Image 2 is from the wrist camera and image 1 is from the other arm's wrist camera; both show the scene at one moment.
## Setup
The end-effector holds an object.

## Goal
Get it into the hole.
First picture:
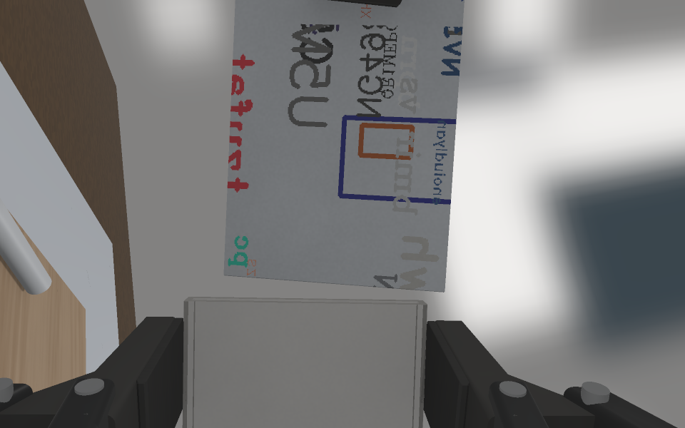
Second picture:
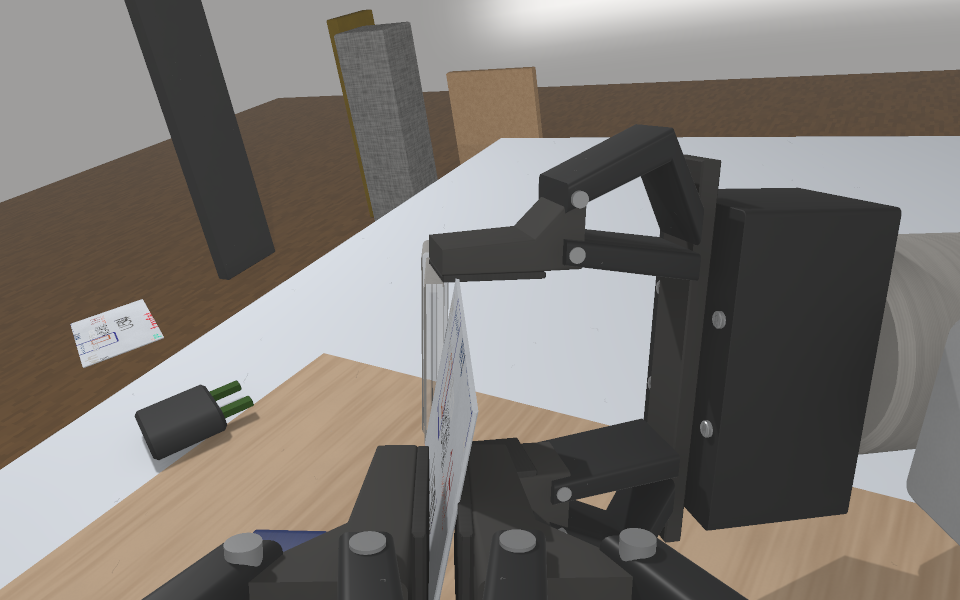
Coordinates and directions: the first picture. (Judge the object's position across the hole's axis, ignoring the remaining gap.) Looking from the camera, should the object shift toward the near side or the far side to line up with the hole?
Far side

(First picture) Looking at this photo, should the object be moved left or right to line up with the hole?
It should be moved left.

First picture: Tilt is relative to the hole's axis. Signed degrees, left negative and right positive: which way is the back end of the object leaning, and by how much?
+2°
